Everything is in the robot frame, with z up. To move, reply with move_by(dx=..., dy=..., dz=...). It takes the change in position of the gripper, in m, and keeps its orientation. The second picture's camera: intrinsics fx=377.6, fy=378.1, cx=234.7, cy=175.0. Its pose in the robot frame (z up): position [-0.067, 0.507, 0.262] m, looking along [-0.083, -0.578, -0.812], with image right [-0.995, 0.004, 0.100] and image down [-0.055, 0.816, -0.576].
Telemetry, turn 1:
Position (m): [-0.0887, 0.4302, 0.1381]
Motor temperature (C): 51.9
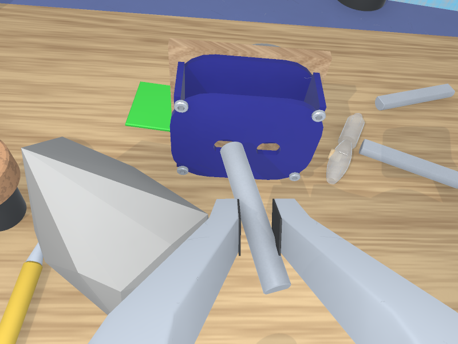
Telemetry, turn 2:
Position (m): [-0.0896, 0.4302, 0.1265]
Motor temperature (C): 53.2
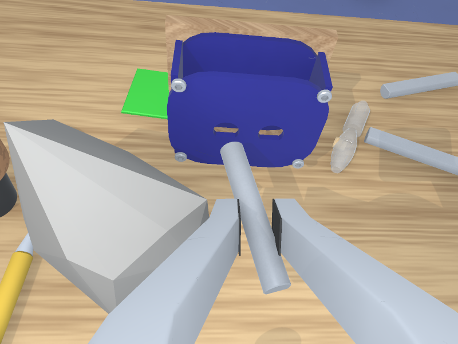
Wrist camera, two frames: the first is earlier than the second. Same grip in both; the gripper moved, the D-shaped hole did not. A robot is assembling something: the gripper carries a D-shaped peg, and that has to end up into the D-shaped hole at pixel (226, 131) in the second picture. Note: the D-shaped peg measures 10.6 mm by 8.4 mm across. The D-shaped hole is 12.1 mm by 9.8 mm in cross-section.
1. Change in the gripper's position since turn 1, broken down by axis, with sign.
[-0.0009, 0.0000, -0.0116]
